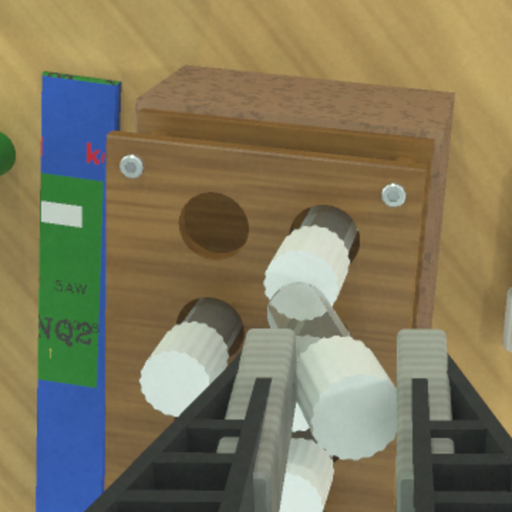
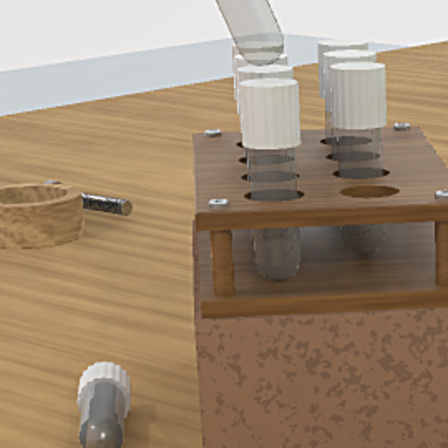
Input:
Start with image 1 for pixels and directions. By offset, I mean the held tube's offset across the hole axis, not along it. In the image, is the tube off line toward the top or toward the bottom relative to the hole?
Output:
Toward the bottom
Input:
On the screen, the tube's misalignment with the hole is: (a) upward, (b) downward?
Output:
(b) downward
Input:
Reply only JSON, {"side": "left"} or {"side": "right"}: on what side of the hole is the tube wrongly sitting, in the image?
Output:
{"side": "right"}
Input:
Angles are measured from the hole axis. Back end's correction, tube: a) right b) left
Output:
b
